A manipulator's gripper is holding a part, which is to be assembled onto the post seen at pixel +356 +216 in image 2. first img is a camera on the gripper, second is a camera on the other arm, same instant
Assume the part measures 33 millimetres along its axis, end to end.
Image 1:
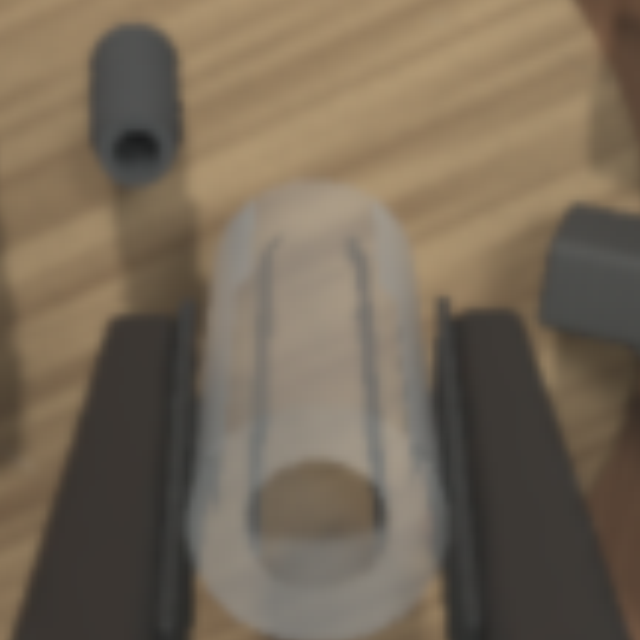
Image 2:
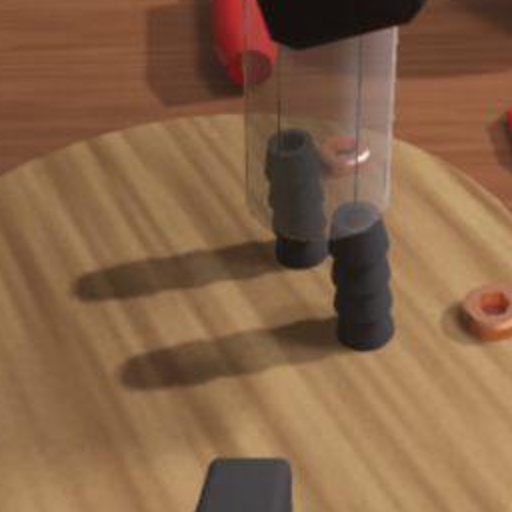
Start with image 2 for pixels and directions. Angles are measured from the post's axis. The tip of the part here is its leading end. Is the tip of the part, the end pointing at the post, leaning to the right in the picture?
No
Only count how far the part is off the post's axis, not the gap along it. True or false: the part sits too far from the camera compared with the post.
False
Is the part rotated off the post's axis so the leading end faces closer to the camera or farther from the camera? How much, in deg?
4.2 deg closer
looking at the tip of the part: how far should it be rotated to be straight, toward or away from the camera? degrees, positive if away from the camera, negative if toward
+4.2°
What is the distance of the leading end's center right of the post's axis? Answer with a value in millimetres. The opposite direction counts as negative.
-3
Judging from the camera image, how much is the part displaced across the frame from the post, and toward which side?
3 mm toward the left
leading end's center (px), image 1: (314,274)
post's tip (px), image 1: (136,152)
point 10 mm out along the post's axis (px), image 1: (137,217)
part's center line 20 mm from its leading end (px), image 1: (316,409)
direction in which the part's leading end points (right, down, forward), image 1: [0.01, -0.25, 0.97]
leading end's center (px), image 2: (317,199)
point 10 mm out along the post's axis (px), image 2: (349,135)
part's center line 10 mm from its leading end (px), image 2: (319,97)
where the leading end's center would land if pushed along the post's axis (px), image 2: (327,296)
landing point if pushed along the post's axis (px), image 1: (300,197)
